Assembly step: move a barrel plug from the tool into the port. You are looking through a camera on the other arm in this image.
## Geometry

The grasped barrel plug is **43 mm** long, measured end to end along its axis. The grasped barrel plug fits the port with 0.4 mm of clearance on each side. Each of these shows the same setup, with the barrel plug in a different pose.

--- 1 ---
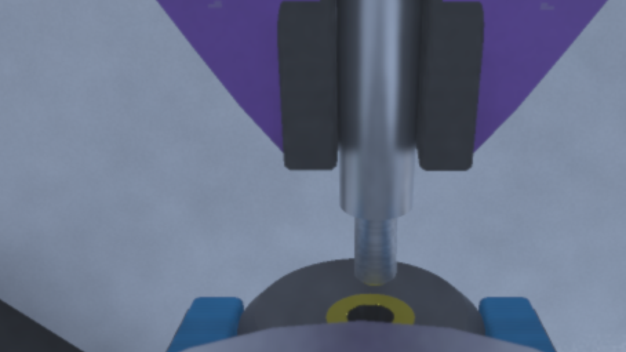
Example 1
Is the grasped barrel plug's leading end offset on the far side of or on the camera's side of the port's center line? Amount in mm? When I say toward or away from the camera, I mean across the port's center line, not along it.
far side, 4 mm
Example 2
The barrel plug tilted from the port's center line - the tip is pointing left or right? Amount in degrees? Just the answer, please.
0 deg
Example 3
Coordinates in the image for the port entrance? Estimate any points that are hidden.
[370, 316]

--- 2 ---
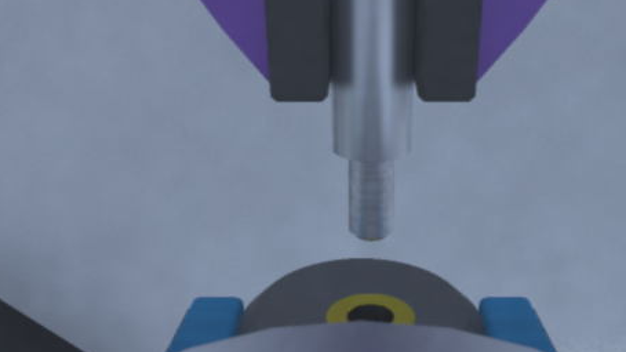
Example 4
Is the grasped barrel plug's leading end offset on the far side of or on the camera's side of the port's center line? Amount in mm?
0 mm
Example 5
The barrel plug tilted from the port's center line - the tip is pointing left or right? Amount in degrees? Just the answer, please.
0 deg
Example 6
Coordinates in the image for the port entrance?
[370, 316]

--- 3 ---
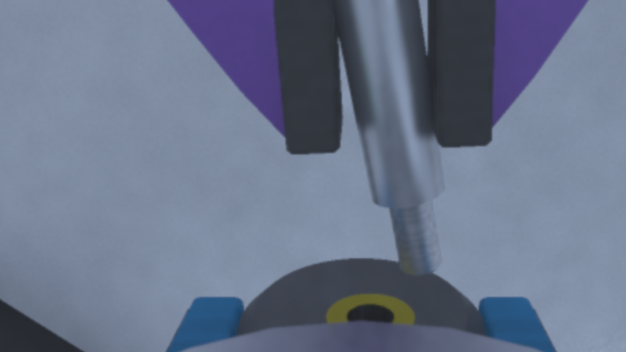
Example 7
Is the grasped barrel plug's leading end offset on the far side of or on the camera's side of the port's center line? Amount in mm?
far side, 3 mm
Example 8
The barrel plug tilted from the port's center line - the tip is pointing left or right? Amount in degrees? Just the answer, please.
right, 11 deg
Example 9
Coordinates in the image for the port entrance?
[370, 316]

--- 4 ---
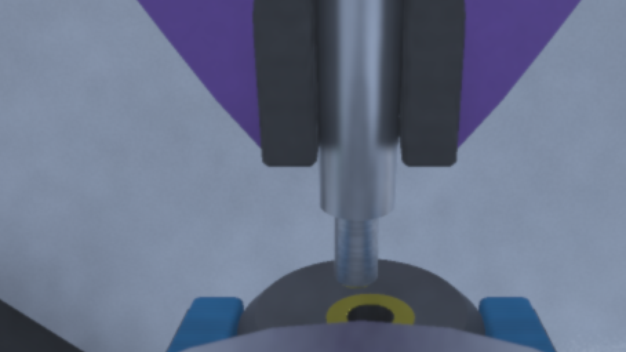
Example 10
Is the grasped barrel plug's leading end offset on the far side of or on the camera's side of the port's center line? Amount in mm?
far side, 1 mm
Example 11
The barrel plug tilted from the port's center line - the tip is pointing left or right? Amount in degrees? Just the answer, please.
left, 1 deg
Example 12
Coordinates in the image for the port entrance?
[370, 316]
